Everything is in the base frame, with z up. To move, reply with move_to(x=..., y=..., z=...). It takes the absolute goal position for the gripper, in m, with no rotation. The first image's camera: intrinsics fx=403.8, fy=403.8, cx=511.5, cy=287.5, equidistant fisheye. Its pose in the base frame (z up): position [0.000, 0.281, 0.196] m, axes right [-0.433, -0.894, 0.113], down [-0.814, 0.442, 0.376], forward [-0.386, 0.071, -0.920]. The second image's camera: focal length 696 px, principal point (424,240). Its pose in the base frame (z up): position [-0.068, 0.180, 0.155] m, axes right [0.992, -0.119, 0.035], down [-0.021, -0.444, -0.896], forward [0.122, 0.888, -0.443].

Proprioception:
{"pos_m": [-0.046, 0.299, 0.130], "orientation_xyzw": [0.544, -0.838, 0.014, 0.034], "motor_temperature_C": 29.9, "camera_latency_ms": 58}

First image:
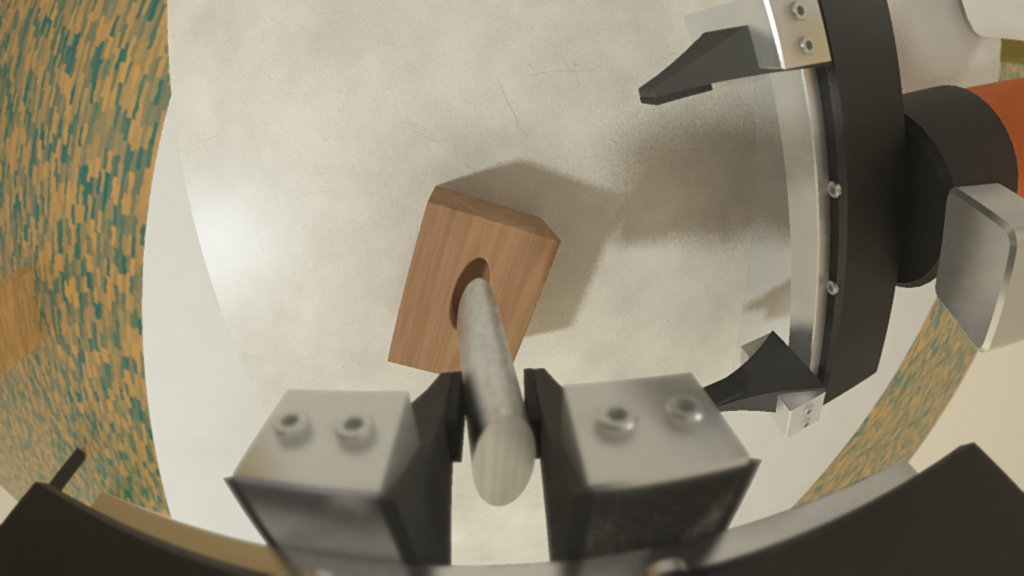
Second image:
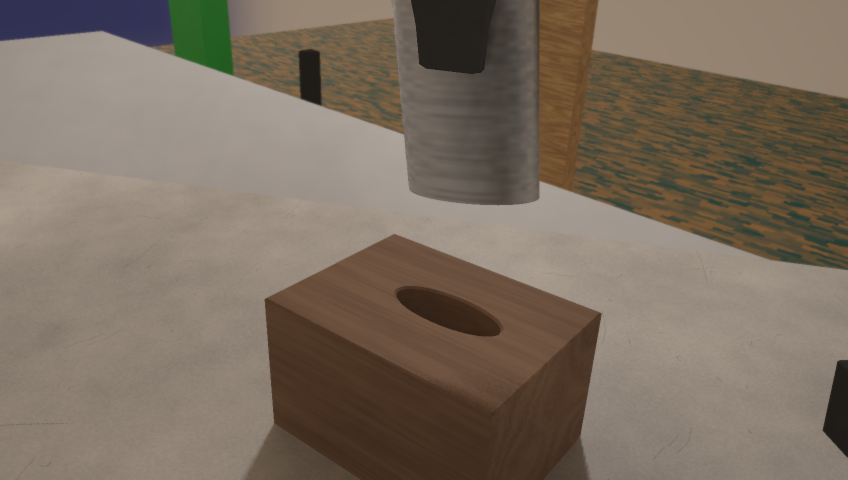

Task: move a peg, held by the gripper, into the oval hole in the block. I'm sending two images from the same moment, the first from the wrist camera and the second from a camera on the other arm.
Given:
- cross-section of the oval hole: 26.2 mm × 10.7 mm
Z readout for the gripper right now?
0.130
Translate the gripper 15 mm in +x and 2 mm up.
move_to(x=-0.031, y=0.299, z=0.132)
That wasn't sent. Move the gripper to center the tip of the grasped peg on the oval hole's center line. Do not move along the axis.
move_to(x=-0.049, y=0.302, z=0.130)
